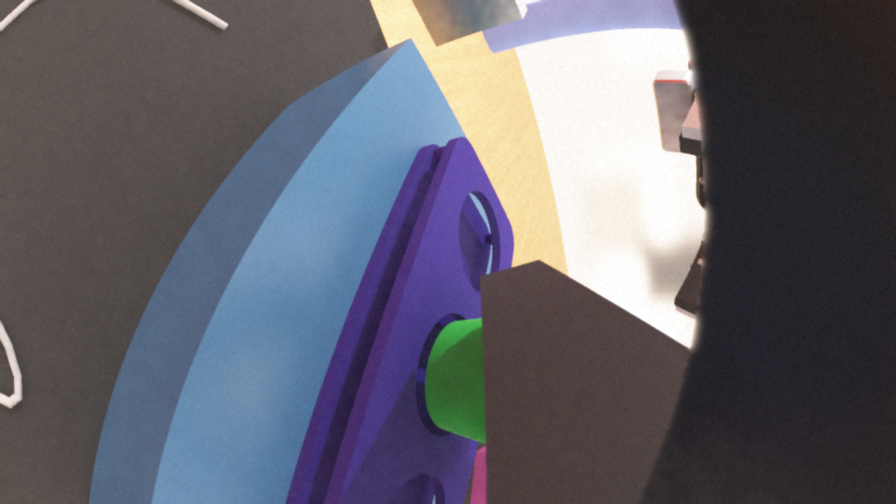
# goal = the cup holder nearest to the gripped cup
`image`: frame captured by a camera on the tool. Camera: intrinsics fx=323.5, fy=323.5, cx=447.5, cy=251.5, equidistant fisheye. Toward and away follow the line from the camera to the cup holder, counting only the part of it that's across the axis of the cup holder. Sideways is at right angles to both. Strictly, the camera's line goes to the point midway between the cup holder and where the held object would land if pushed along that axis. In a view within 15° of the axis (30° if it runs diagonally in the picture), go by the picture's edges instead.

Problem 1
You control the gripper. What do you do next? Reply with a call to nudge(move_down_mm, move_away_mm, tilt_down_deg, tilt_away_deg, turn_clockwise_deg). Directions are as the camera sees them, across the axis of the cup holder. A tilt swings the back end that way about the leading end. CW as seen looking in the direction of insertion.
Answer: nudge(0.0, 0.0, 0, 0, 0)
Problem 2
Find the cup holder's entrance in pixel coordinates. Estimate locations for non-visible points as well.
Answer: (452,375)
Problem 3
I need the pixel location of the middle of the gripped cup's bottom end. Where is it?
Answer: (455,375)
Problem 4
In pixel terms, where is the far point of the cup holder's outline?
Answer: (477,378)
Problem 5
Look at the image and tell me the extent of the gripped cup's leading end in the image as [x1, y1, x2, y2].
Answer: [425, 321, 478, 429]
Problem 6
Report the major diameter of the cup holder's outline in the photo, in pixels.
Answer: 124 px
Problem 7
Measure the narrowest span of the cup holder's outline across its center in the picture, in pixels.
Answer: 60 px
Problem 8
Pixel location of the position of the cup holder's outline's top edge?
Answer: (460,314)
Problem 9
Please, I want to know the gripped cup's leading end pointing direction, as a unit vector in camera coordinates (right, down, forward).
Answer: [-0.87, 0.07, 0.49]
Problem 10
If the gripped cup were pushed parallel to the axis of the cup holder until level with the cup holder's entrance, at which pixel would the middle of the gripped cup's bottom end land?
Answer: (452,375)
